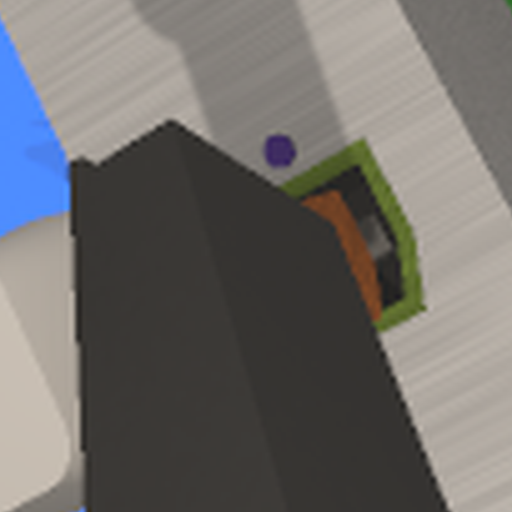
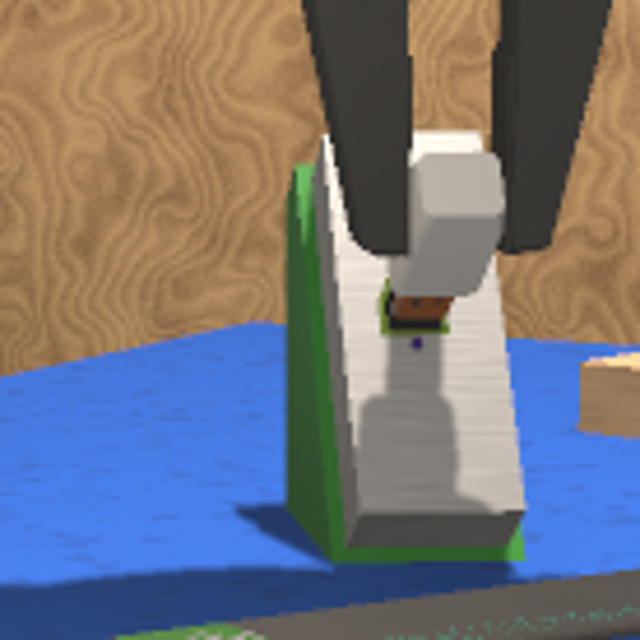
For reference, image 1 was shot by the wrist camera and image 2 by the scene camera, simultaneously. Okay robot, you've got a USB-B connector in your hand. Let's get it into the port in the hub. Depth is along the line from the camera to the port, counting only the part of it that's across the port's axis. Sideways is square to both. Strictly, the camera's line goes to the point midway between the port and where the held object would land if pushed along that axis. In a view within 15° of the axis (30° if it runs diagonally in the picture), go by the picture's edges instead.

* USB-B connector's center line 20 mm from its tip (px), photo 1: [136, 341]
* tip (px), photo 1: [316, 278]
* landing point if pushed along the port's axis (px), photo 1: [330, 273]
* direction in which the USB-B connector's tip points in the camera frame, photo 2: [0.06, 0.42, 0.91]
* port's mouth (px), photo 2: [412, 306]
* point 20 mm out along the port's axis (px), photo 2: [434, 248]

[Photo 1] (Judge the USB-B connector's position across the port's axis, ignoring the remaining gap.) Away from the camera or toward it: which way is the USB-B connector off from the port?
away
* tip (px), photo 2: [418, 297]
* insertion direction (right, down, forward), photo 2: [0.06, 0.42, 0.91]
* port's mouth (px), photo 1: [334, 256]

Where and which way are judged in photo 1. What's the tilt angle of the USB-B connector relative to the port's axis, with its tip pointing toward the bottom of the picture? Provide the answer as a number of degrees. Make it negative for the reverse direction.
0
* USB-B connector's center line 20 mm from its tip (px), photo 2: [440, 238]
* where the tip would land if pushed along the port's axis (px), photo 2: [416, 302]

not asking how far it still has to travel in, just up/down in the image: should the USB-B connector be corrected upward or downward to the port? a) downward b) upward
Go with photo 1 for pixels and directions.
b
